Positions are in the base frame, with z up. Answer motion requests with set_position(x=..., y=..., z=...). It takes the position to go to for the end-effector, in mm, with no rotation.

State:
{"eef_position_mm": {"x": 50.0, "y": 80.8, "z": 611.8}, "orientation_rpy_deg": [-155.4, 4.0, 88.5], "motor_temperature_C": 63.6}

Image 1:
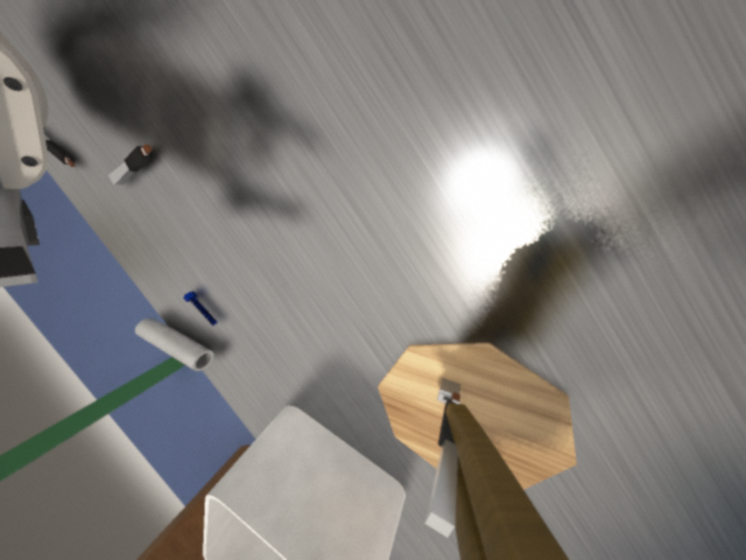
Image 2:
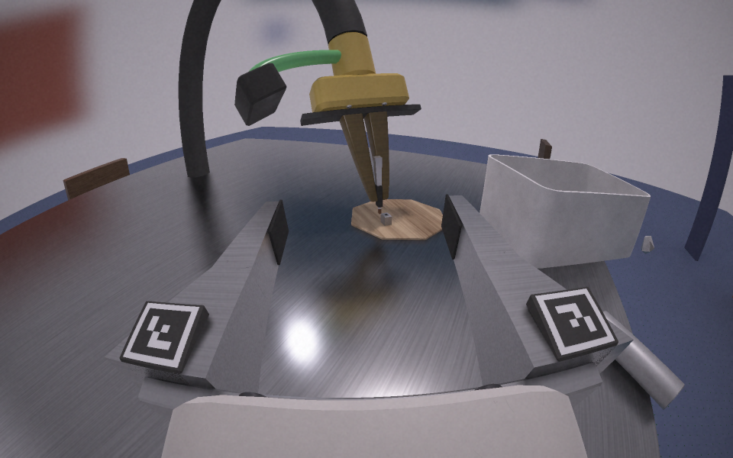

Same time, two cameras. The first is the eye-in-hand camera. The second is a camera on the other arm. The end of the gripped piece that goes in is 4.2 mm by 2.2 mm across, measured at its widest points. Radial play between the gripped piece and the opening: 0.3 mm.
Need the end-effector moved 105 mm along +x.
set_position(x=155.0, y=80.8, z=611.8)
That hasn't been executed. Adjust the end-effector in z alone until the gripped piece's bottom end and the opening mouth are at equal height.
set_position(x=50.0, y=80.8, z=610.8)
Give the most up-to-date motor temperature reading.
63.6 C
